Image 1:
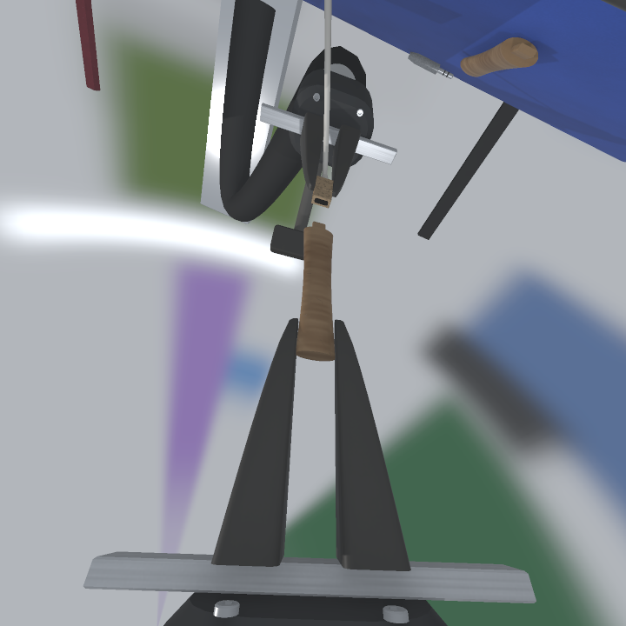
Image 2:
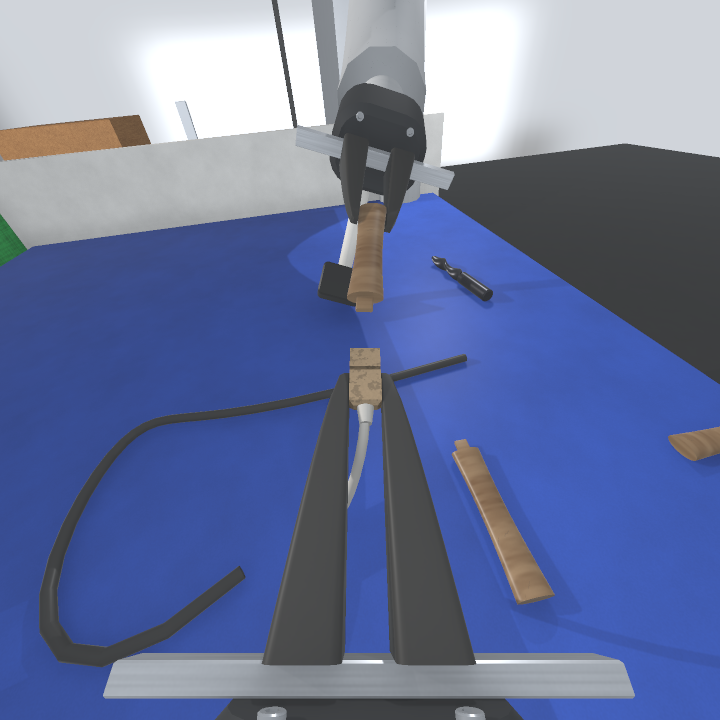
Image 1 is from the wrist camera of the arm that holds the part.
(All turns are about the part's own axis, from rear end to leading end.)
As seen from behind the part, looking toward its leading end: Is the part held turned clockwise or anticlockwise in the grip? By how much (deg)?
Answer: 16 deg clockwise
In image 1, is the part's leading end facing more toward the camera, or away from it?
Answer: Away
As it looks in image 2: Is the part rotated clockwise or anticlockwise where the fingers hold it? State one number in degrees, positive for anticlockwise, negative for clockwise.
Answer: 16
